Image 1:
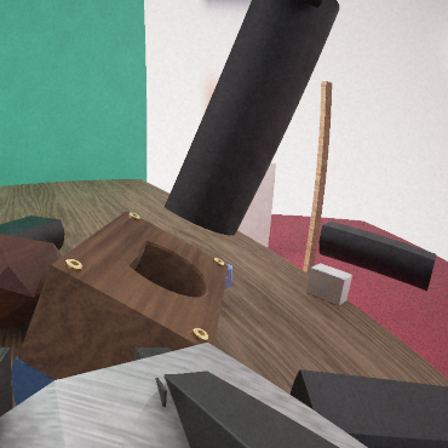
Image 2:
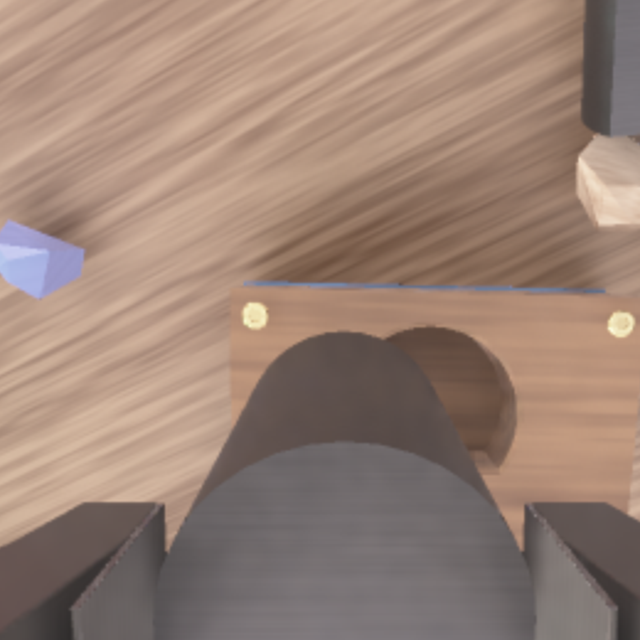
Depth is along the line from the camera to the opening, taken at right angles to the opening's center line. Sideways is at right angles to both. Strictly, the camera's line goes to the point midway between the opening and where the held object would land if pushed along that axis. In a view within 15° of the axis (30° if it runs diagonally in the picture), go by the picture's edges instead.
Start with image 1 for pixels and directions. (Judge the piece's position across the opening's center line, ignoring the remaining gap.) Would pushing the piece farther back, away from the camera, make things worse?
Yes

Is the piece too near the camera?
No

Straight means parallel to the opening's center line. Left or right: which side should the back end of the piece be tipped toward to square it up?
Right

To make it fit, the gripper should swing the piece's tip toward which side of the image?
Left

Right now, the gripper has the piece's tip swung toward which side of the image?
Right
